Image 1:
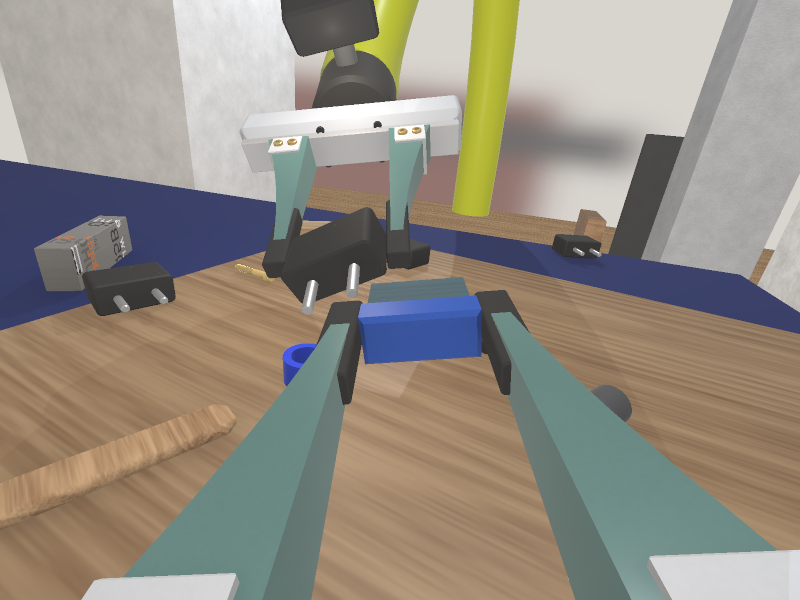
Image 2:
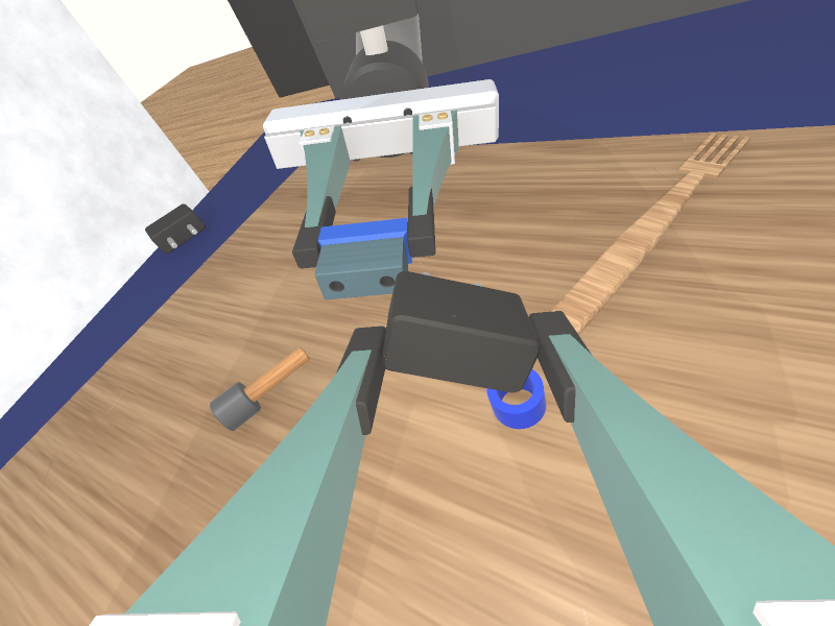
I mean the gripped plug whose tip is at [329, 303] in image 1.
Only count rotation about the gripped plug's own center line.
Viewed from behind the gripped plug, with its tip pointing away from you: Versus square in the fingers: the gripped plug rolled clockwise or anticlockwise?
Clockwise
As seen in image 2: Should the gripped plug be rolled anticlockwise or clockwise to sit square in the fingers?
Anticlockwise
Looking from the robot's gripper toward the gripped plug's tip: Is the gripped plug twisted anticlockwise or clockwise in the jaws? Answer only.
Clockwise
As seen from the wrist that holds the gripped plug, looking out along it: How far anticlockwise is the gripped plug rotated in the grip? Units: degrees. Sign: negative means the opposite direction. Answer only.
-19
